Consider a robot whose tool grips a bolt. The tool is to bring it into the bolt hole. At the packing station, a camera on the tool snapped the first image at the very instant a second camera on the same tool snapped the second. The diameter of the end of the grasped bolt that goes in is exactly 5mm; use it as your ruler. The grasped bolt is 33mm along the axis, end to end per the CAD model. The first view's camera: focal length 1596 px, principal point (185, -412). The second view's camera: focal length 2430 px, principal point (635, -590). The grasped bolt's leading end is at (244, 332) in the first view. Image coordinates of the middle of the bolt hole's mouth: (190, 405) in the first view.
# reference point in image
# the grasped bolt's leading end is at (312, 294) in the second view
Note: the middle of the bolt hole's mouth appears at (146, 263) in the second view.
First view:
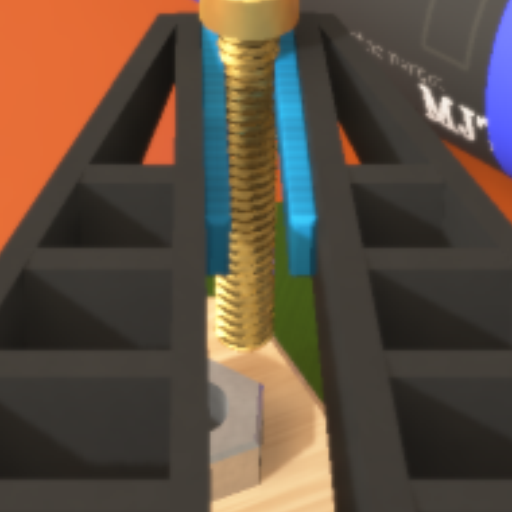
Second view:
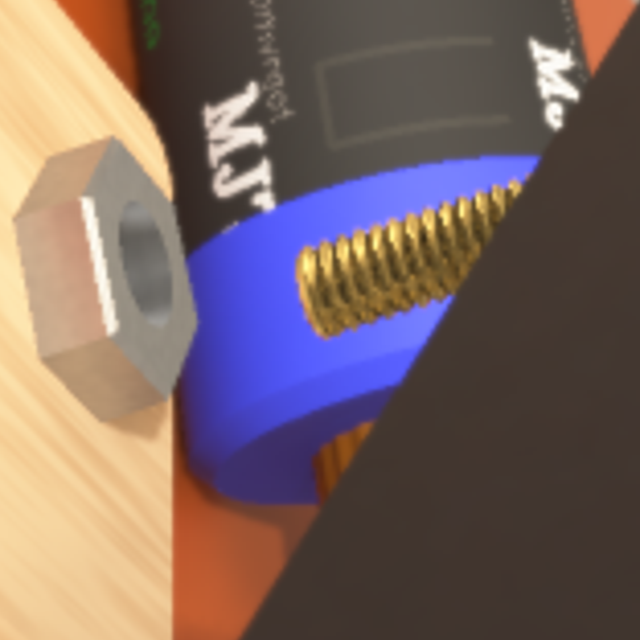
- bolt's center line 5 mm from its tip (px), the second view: (400, 265)
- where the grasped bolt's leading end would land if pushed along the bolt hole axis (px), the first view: (243, 411)
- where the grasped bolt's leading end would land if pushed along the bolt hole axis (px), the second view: (177, 338)

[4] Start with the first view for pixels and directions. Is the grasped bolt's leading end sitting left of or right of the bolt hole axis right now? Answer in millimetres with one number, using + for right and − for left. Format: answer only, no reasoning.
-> 4.4

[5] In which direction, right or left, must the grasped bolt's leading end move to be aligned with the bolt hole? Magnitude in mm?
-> left, 4.4 mm
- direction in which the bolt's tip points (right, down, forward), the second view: [-0.94, 0.33, 0.08]
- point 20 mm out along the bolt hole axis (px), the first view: (191, 197)
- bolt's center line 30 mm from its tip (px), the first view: (249, 3)
